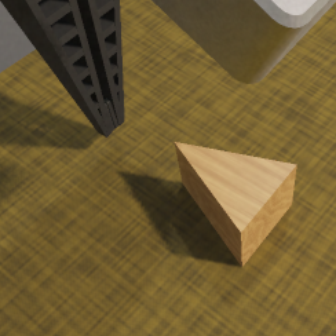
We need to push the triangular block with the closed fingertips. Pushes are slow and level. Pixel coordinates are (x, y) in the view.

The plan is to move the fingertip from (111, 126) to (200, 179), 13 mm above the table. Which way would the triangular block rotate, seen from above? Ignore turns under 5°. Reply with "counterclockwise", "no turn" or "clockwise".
no turn

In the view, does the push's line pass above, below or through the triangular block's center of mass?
Through it

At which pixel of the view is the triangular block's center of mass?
(237, 198)
